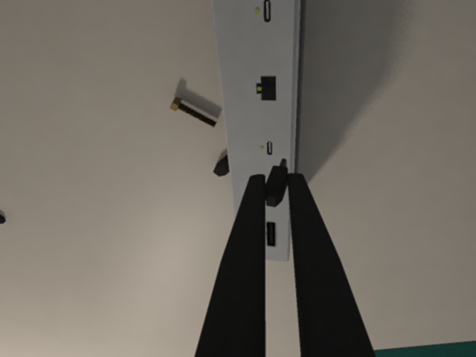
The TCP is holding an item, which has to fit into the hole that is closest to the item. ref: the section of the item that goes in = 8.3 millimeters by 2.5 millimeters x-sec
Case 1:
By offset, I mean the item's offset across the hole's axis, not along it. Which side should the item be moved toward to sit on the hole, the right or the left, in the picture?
left
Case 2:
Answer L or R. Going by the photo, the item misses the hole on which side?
R
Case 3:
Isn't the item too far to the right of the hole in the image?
Yes
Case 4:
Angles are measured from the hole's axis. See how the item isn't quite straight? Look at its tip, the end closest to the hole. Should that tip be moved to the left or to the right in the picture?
Left
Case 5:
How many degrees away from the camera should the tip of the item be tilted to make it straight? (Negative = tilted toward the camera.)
6°
